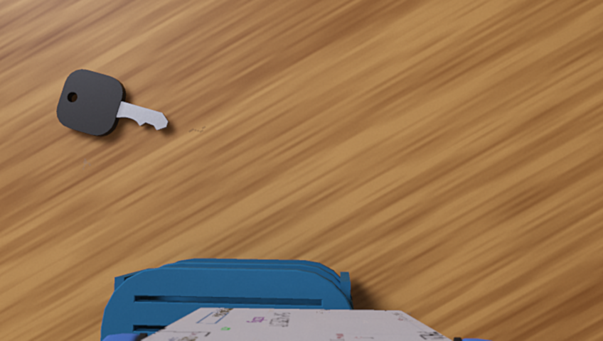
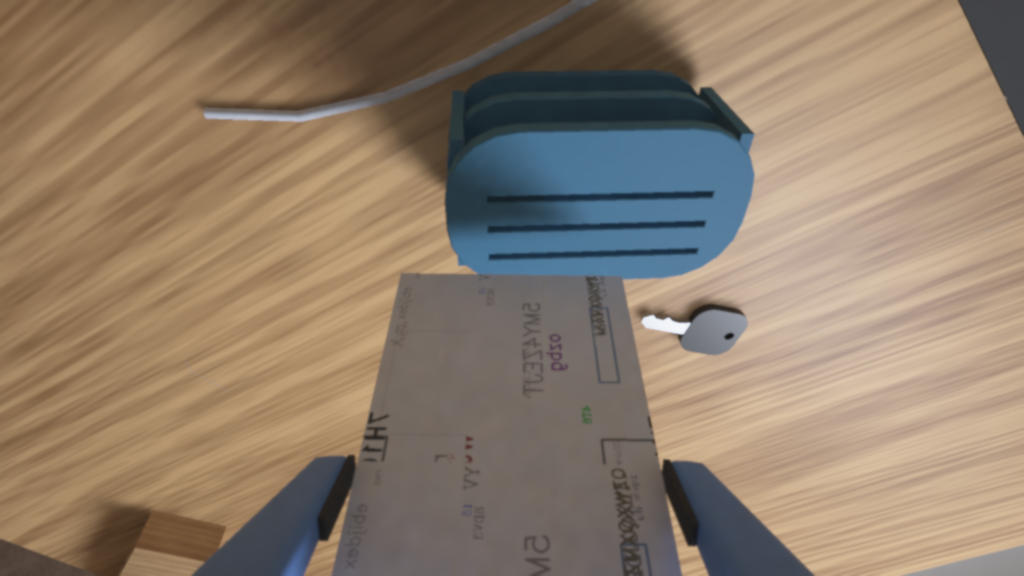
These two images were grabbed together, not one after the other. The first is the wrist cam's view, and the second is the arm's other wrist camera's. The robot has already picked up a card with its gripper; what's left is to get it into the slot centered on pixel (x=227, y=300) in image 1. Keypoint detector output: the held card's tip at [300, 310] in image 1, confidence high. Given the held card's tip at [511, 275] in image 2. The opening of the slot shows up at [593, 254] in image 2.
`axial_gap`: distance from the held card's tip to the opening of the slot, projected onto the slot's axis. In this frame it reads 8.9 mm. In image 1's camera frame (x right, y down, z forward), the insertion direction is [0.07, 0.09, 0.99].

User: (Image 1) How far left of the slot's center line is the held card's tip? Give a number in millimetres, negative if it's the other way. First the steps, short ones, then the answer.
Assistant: Leading end at [300, 310], slot at [227, 300]
Gap along the axis ≈ 8.9 mm
Pushed straight in, it lands at [303, 305]
Its miss has a component of 75.9 px right
Scale that way ≈ 3.45 px/mm
Offset = 75.9 / 3.45 = 22.0 mm
Answer: -22.0

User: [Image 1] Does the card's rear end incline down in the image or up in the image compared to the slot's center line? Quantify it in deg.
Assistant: Up, 4°

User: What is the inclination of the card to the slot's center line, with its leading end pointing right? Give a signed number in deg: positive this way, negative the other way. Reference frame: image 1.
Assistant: -4

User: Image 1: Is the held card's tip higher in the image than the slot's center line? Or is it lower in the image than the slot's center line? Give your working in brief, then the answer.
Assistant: Leading end at [300, 310], slot at [227, 300]
Gap along the axis ≈ 8.9 mm
Pushed straight in, it lands at [303, 305]
Its miss has a component of 3.9 px down in the image
Scale that way ≈ 3.53 px/mm
Offset = 3.9 / 3.53 = 1.1 mm
Answer: Lower

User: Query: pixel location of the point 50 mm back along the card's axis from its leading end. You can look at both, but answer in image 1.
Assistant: [300, 339]

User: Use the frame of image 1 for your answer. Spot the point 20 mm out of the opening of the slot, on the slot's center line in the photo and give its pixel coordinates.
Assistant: [211, 312]

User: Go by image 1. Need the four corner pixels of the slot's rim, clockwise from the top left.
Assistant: [136, 295], [319, 300], [319, 306], [136, 301]

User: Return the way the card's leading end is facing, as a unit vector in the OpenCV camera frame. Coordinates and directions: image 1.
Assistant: [0.00, 0.15, 0.99]

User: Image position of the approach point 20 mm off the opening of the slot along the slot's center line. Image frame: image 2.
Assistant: [608, 304]

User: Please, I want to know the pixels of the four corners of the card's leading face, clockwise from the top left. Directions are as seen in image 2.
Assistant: [406, 272], [616, 275], [615, 278], [407, 275]

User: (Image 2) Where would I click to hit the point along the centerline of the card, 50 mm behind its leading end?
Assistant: [508, 461]

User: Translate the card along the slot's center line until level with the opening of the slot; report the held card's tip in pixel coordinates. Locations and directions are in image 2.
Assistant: [509, 253]

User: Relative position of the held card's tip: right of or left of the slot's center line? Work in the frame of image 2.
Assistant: Left

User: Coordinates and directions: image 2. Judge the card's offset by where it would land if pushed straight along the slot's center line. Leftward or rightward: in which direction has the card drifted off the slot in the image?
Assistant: Leftward

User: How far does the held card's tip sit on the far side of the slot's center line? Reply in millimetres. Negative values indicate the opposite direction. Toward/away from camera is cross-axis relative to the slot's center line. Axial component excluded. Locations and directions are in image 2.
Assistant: -5.4

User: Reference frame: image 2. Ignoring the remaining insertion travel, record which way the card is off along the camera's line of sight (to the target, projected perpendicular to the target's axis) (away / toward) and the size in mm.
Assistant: Toward, 5.4 mm

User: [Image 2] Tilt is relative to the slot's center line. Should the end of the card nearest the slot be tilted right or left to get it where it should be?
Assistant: left

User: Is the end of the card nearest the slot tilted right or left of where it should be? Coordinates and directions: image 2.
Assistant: right

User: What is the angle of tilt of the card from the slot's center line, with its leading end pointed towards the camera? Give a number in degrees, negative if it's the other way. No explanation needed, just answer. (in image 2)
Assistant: 3
